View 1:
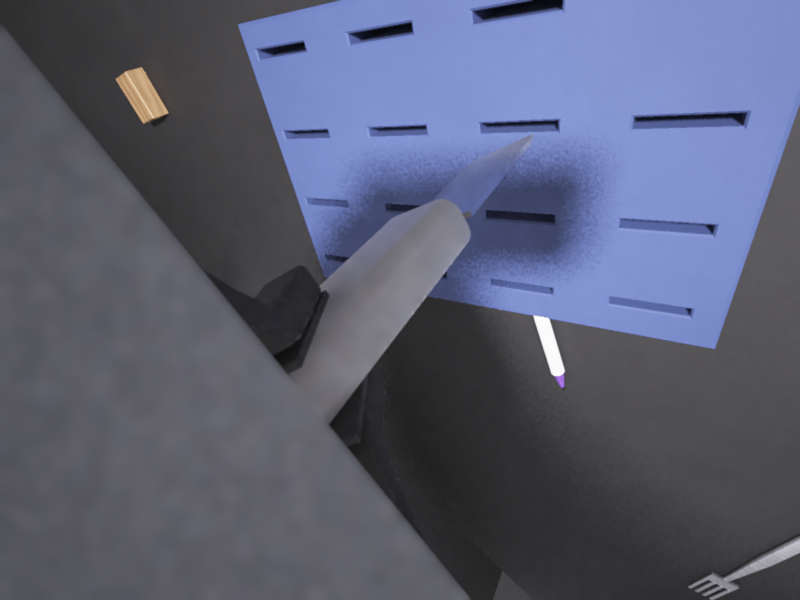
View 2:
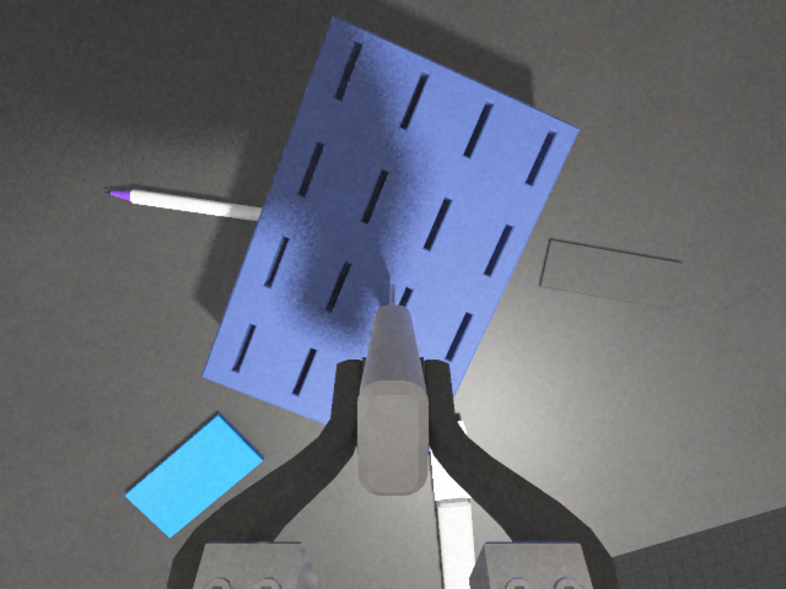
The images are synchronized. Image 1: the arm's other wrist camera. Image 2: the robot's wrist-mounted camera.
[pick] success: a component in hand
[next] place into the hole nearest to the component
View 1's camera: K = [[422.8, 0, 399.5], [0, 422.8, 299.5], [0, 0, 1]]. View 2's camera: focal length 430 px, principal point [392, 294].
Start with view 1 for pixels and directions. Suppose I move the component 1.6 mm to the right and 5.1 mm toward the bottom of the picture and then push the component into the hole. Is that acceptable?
No. That move goes the wrong way. Roll the component 23° clockwise, as seen from its back end. Shift the component 1.6 mm to the right and 5.1 mm toward the top of the picture. Then guide it straight in.
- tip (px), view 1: [504, 147]
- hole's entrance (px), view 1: [516, 127]
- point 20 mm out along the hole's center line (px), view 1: [497, 148]
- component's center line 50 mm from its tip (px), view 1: [442, 215]
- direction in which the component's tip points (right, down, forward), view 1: [0.49, -0.59, 0.64]
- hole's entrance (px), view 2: [399, 312]
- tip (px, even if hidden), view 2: [392, 306]
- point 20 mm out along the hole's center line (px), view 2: [400, 321]
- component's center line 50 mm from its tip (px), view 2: [393, 330]
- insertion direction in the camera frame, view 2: [-0.01, -0.16, 0.99]
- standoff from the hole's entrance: 6.2 mm
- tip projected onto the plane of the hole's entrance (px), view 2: [392, 304]
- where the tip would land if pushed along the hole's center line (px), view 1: [509, 141]
